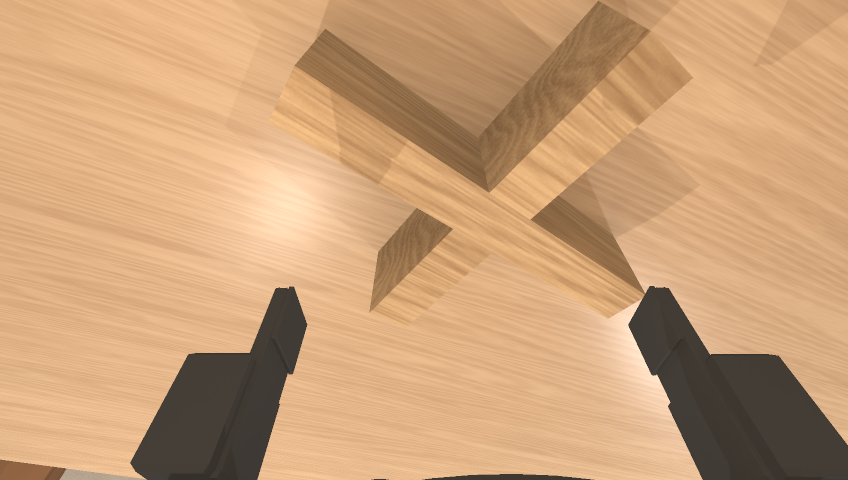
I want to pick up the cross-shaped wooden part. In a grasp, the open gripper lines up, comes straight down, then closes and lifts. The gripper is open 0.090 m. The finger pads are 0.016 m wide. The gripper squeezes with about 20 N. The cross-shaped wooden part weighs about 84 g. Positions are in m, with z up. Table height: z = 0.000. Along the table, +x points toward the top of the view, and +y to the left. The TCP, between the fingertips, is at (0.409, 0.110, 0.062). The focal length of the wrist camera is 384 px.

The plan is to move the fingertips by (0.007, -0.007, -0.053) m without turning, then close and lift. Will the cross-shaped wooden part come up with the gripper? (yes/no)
yes

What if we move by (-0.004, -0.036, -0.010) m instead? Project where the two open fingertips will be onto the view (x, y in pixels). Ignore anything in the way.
(435, 290) and (743, 290)

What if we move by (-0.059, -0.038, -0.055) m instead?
(435, 295) and (625, 295)

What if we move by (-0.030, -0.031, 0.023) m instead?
(415, 442) and (745, 444)

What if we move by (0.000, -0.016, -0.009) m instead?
(365, 280) and (681, 280)
